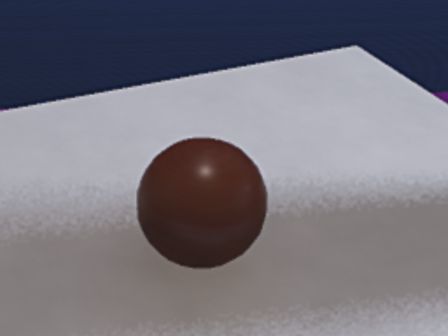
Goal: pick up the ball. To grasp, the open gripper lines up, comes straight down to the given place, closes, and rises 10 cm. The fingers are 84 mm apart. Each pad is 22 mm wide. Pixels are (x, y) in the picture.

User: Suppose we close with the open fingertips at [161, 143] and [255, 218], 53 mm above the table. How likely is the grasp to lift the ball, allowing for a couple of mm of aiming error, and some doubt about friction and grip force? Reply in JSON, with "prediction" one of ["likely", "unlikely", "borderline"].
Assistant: {"prediction": "borderline"}
